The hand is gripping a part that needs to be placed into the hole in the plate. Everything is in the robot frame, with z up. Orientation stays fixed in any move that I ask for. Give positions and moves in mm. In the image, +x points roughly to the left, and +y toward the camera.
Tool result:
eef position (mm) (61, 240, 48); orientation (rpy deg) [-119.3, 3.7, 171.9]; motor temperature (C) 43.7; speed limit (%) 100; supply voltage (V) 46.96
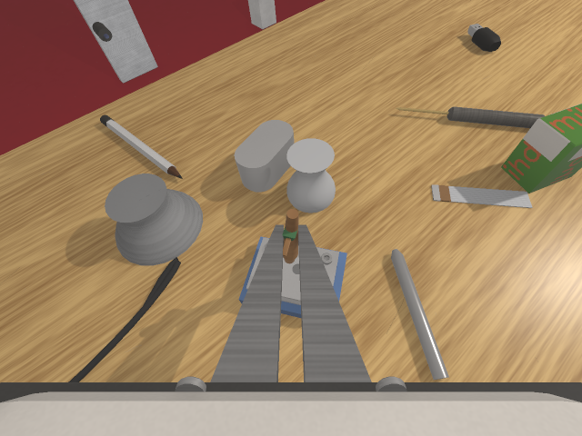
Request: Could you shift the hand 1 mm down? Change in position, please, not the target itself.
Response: (0, 0, -1)
